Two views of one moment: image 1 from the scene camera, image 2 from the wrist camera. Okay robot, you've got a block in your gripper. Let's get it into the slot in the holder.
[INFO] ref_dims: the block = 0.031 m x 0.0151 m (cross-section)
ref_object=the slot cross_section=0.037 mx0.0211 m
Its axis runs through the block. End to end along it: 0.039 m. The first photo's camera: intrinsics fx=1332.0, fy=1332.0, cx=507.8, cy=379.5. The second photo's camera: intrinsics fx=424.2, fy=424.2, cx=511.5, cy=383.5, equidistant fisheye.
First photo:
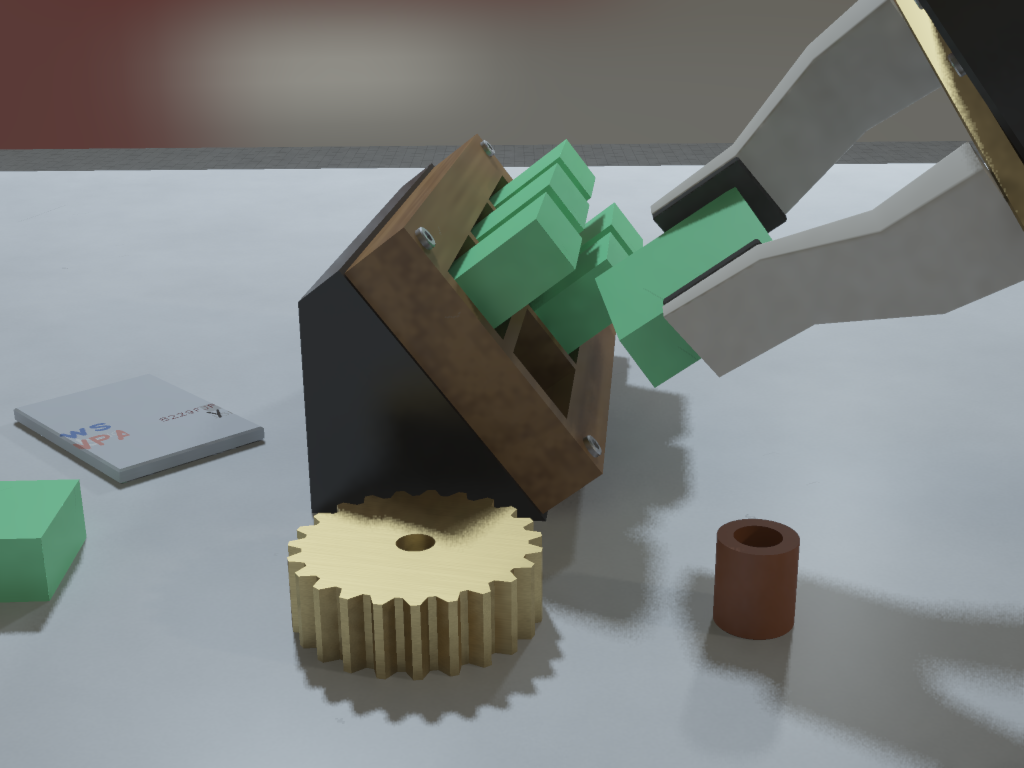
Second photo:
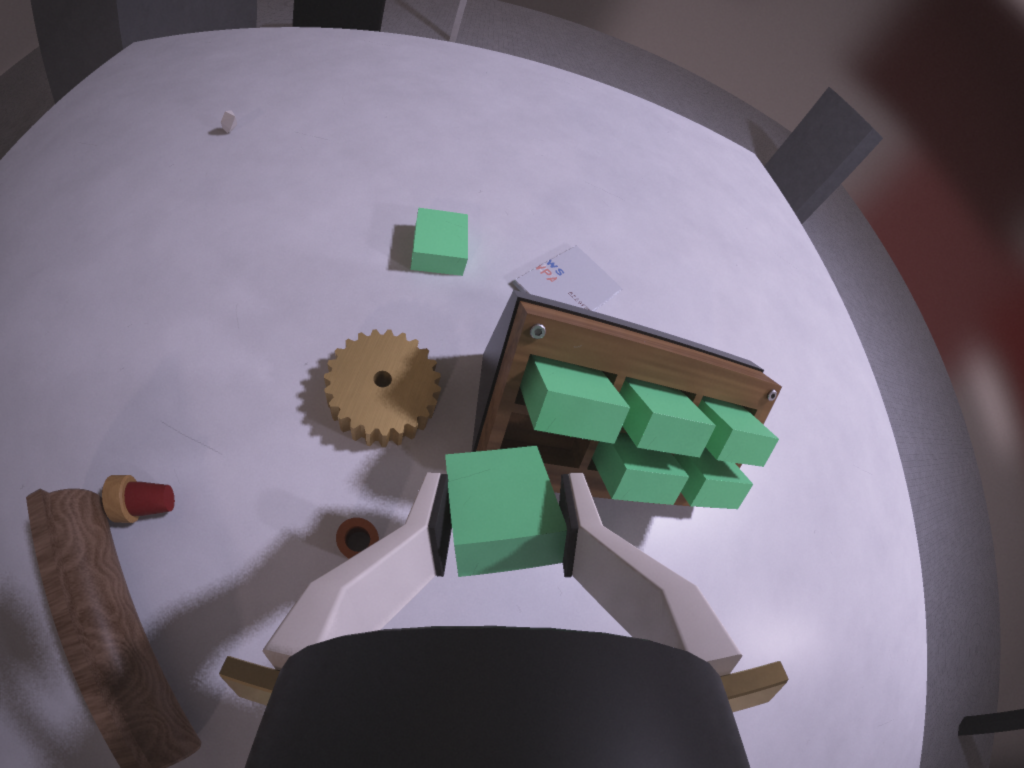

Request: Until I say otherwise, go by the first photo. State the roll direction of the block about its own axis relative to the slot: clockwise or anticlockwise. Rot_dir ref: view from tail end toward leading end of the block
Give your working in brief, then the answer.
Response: Across its leading end, its midline runs from (606, 308) to (640, 354)
Matched to the slot, that would run from (605, 304) to (641, 357)
So it's rolled about 16° anticlockwise
Final answer: Anticlockwise

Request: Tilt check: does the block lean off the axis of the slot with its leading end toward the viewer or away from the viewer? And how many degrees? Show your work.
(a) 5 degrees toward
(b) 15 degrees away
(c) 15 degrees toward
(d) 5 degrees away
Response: Leading end at (623, 331)
30 mm back along its center line: (736, 259)
If it were straight, that would be at (732, 255)
The difference has a component of 1.2 px away from the viewer
At about 0.46 px/mm, that's 1.2 / 0.46 = 2.6 mm
Its tail end leans asin(2.6 / 30) = 5° that way, so its leading end points toward the viewer
Final answer: a

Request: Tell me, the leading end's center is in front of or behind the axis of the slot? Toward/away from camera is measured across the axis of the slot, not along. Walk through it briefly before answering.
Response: The first photo: leading end at (623, 331), slot at (546, 361)
The second photo: leading end at (491, 467), slot at (547, 442)
Let g be the gap along the axis, d the offset away from the first photo's camera, and s the offset downward in the first photo
s ≈ 4.9 mm
In the first photo it looks 18.4 mm out along the axis: 0.97 g + 0.25 d = 18.4
In the second photo it looks -20.9 mm across the axis (right is positive): 0.67 d - 0.74 s = -20.9
Solving: g = 25.6 mm, d = -25.8 mm
Final answer: In front

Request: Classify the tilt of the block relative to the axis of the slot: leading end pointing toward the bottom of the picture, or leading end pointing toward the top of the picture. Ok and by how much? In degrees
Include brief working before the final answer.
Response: Leading end at (623, 331)
30 mm back along its center line: (736, 259)
If it were straight, that would be at (732, 255)
The difference has a component of 5.4 px toward the bottom of the picture
At about 4.48 px/mm, that's 5.4 / 4.48 = 1.2 mm
Its tail end leans asin(1.2 / 30) = 2° that way, so its leading end points toward the top of the picture
Final answer: Up, 2 degrees
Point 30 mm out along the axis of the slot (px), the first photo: (642, 293)
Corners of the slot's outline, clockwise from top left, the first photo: (527, 308), (575, 369), (566, 419), (513, 352)
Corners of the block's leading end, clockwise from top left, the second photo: (445, 454), (536, 445), (534, 478), (448, 487)
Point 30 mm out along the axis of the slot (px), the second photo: (563, 487)
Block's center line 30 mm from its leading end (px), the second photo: (506, 532)
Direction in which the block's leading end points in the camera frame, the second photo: [-0.18, -0.49, 0.86]
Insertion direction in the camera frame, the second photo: [-0.12, -0.42, 0.90]
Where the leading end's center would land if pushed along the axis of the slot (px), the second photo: (486, 429)
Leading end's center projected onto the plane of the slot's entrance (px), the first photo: (534, 394)

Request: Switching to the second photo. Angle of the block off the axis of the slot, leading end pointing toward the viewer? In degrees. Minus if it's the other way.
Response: 5

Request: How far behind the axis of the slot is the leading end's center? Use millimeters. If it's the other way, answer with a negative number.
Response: -13.3
